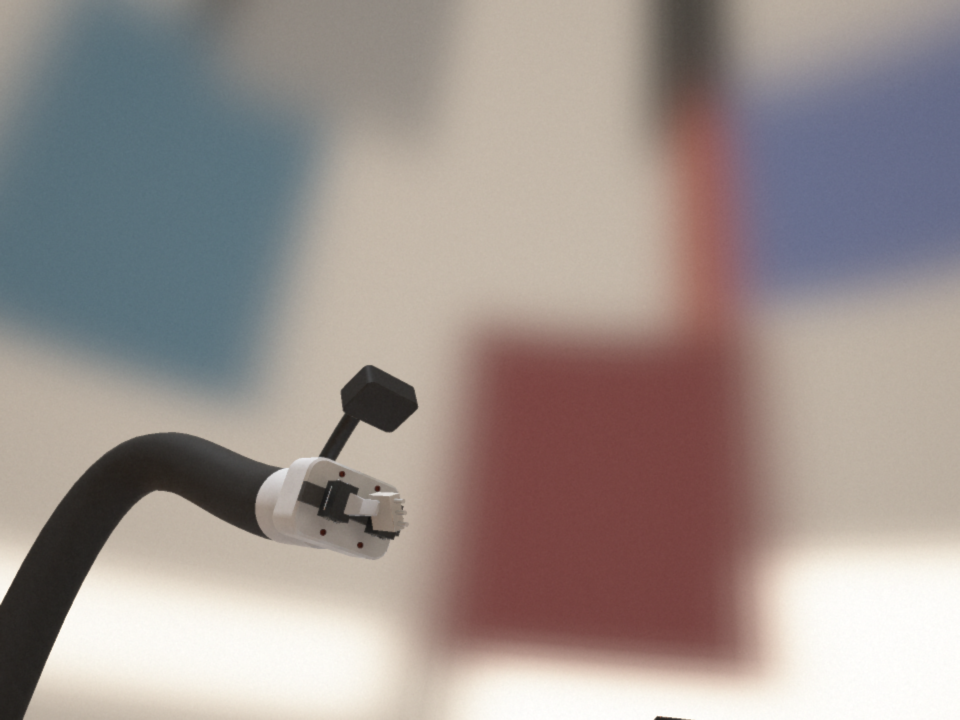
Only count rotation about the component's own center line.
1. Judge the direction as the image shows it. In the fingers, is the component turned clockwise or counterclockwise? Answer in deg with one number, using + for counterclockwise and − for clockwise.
+31.2

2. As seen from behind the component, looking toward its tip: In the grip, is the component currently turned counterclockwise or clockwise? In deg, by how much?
31.2° clockwise

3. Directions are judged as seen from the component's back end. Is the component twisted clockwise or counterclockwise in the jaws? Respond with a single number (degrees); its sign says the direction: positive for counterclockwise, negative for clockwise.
-31.2

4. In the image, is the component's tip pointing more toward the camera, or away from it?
Toward
